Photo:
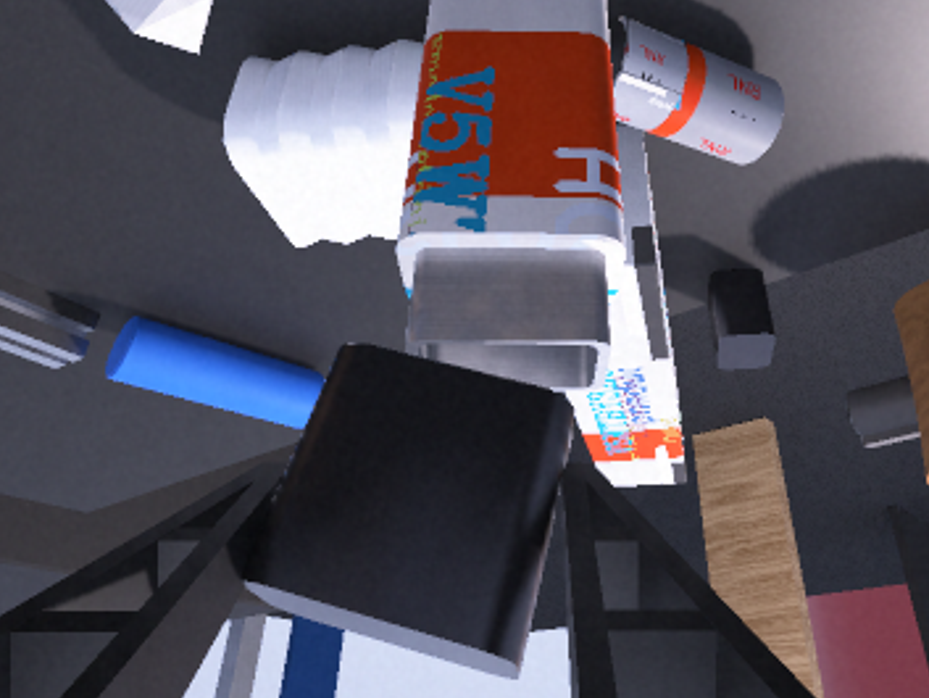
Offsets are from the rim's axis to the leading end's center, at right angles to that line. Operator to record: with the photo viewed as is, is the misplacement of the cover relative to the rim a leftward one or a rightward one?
Leftward
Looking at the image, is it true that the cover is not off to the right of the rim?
Yes
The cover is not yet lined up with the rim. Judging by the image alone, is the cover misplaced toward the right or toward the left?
Toward the left
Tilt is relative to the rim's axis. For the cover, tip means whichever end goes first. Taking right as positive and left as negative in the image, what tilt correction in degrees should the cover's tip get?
-14°
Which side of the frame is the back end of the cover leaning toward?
Left
